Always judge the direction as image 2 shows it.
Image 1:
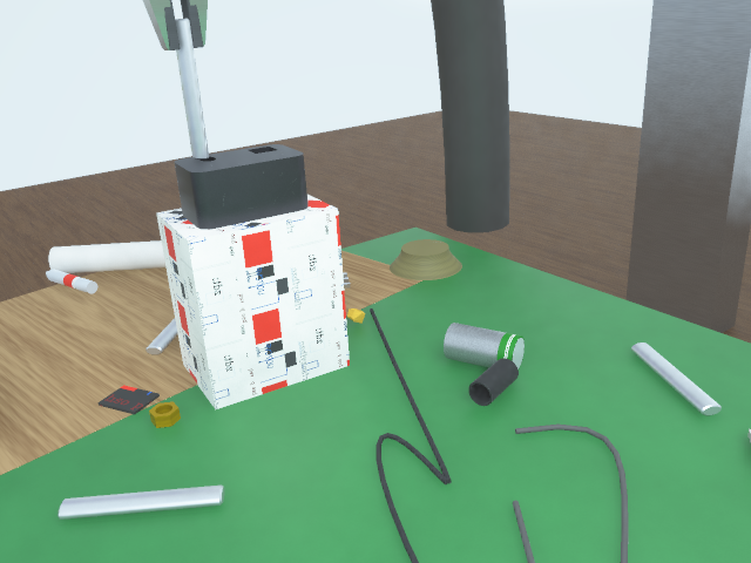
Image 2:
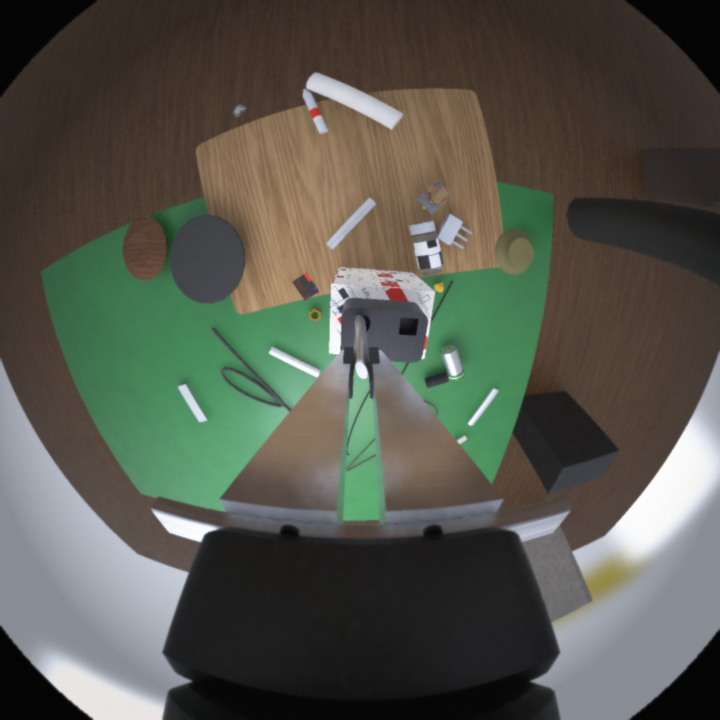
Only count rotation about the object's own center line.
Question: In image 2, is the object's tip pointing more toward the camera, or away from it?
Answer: Away
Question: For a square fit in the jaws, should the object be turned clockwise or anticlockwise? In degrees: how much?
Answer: 20 deg clockwise
